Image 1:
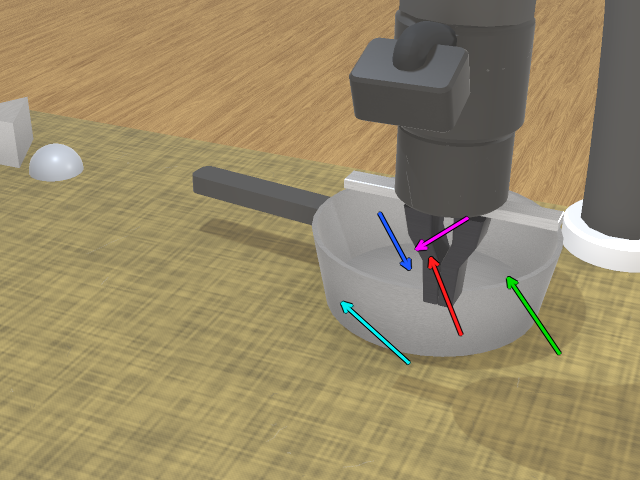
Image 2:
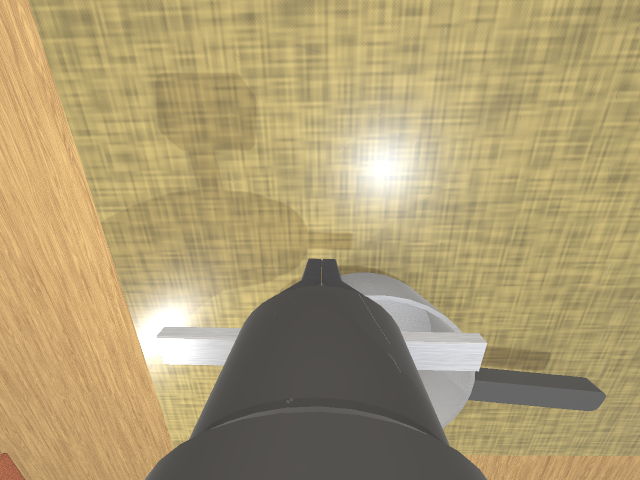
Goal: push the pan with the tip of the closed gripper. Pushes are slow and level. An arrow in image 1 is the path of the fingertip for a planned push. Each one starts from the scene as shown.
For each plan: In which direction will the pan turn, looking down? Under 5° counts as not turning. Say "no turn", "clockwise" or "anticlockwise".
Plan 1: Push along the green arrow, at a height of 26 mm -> anticlockwise
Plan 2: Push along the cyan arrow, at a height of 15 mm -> clockwise
